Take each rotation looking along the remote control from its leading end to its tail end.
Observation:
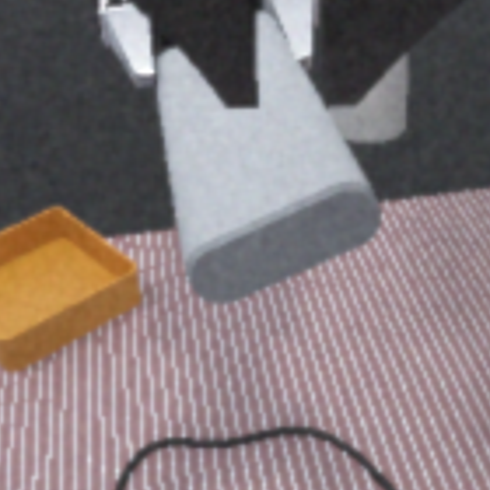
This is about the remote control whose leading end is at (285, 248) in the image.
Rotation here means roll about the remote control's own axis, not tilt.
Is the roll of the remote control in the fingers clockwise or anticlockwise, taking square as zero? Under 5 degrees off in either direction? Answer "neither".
Anticlockwise
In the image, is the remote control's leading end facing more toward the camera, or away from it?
Toward
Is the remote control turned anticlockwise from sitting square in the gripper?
Yes
